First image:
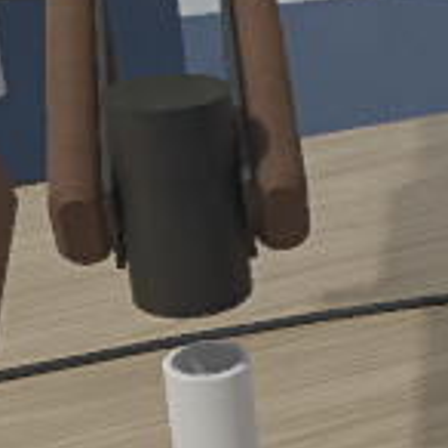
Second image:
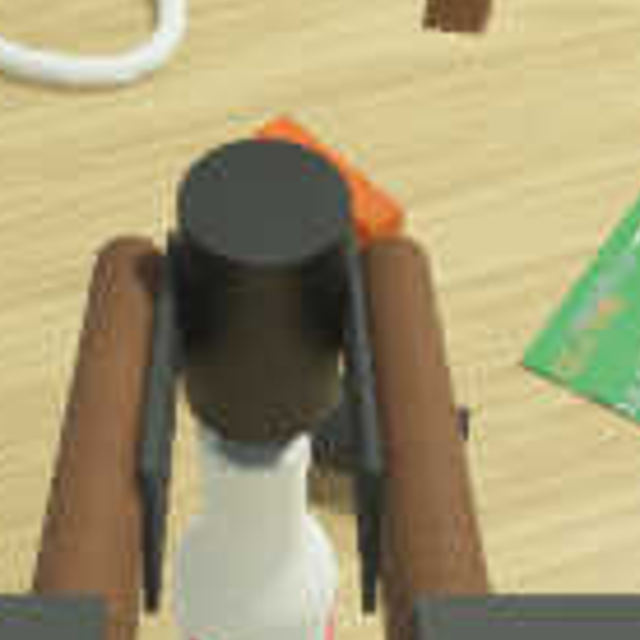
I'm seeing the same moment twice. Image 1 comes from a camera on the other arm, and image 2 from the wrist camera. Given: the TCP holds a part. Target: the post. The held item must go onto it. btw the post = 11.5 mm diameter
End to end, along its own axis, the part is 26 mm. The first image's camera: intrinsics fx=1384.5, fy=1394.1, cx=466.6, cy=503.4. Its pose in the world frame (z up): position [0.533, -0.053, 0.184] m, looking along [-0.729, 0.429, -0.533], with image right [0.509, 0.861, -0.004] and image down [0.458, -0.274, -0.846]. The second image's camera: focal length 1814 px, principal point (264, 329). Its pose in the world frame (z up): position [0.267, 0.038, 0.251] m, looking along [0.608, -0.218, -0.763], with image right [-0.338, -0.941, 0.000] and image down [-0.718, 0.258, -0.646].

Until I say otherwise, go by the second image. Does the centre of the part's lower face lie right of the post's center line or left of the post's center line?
Right
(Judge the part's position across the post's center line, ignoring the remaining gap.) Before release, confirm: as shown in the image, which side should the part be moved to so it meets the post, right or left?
Left
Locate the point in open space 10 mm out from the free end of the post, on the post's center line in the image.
(251, 366)
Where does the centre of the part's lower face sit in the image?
(259, 384)
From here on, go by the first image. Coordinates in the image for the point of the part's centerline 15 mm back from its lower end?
(177, 181)
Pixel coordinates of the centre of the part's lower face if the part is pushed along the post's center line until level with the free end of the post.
(200, 355)
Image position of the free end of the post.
(206, 359)
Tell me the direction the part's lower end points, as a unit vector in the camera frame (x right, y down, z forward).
[0.02, 0.84, 0.54]
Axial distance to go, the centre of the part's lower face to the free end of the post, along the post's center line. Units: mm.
9 mm
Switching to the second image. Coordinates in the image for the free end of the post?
(252, 427)
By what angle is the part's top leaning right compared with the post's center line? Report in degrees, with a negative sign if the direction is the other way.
1
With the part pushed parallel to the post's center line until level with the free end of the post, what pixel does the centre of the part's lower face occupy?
(259, 437)
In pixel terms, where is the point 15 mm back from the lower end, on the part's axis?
(262, 283)
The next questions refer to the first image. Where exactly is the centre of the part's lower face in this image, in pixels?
(193, 294)
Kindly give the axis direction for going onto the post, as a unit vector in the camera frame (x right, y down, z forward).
[0.00, 0.85, 0.53]
